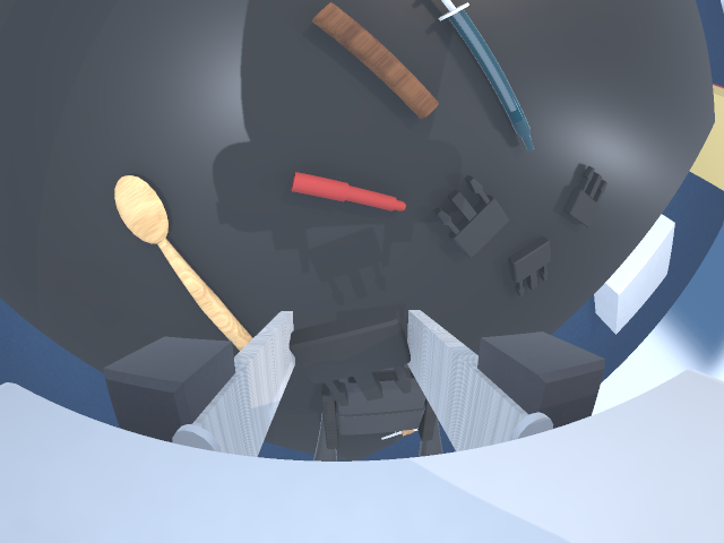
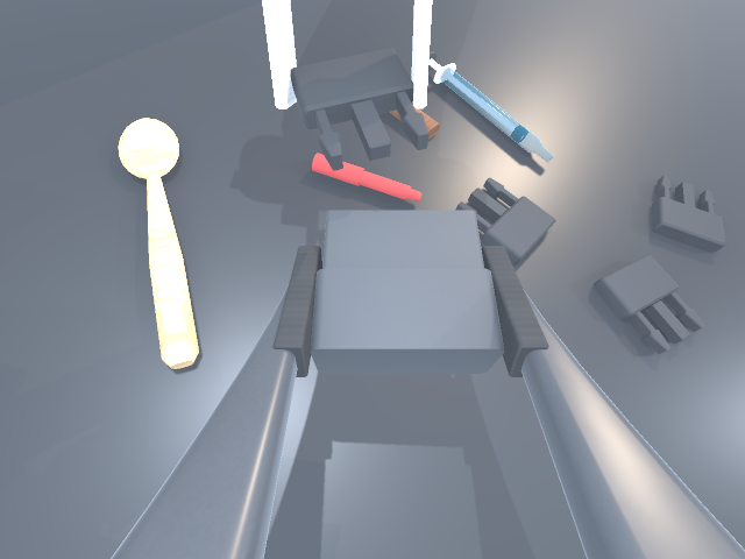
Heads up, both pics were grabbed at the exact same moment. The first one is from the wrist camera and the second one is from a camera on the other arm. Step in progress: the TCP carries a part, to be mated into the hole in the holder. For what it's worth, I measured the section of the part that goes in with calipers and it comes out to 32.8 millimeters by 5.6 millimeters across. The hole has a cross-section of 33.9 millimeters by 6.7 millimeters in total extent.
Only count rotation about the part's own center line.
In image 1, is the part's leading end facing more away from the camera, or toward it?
Away
